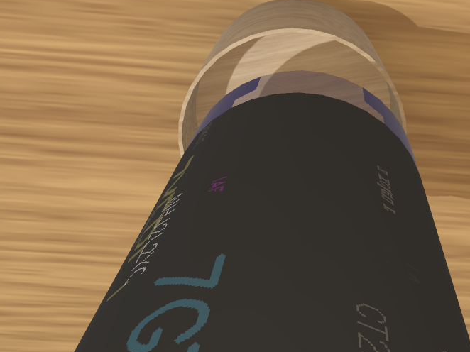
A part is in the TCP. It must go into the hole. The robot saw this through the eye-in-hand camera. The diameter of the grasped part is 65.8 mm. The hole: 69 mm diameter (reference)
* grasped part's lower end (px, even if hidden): (301, 175)
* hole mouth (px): (293, 140)
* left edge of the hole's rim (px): (182, 140)
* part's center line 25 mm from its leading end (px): (296, 222)
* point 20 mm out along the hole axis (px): (293, 168)
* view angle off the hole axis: 23 degrees
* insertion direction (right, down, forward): [-0.04, -0.31, 0.95]
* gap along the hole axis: 13.7 mm
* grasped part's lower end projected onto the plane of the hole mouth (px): (301, 155)
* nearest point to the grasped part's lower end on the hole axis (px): (293, 158)
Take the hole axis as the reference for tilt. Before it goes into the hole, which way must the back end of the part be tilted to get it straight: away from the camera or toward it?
The back end must be tilted 2° toward the camera.
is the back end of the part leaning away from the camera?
yes
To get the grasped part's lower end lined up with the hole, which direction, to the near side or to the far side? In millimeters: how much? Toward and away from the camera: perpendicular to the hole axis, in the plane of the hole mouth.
near side, 5.3 mm
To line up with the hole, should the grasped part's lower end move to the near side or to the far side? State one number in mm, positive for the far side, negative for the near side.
-5.3
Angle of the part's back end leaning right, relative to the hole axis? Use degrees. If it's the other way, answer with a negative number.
-3
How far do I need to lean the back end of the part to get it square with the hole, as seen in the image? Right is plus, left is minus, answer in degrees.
3°
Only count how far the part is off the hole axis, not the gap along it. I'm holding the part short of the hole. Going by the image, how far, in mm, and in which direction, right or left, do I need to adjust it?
2.5 mm, left
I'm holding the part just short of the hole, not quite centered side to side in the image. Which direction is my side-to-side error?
Rightward.
